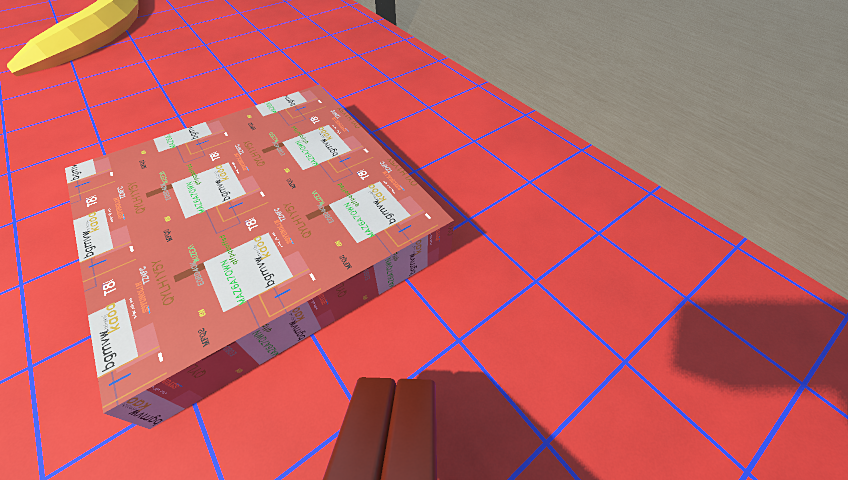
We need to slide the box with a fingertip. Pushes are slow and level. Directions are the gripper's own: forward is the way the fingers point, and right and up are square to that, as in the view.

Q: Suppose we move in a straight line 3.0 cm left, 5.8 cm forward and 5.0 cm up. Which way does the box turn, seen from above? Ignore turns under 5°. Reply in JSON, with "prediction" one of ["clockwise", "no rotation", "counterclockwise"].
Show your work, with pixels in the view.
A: The push goes from (396, 402) to (344, 227).
In the view, it goes mostly up.
The center of mass is at (257, 210). Projected to the push's height, it's at (252, 199).
The push's line passes right of the center of mass.
Pushing up, right of the center of mass, turns it counterclockwise.
Answer: {"prediction": "counterclockwise"}

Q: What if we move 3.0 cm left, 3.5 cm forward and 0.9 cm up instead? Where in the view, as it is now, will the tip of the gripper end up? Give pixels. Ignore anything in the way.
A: (334, 329)

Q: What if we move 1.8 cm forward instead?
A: (400, 373)

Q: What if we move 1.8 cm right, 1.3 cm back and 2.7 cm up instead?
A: (454, 351)
